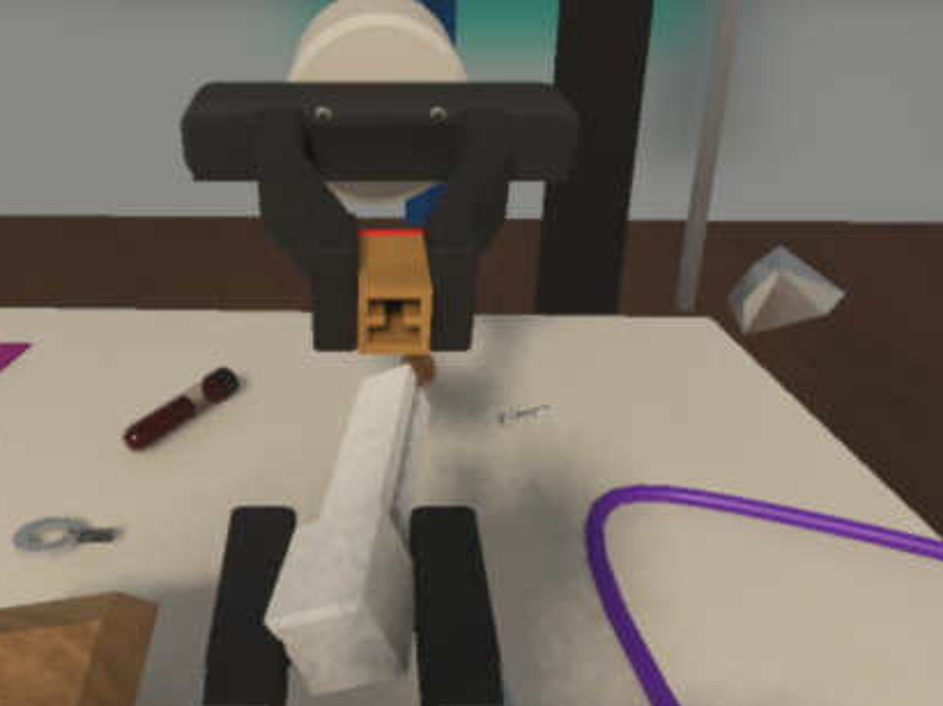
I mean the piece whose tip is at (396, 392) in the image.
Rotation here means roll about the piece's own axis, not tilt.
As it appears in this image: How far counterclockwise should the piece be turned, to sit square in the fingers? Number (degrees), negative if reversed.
-26
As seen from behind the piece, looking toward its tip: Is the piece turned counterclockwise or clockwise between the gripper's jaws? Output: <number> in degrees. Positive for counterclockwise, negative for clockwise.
26
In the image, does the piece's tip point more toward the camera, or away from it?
Away
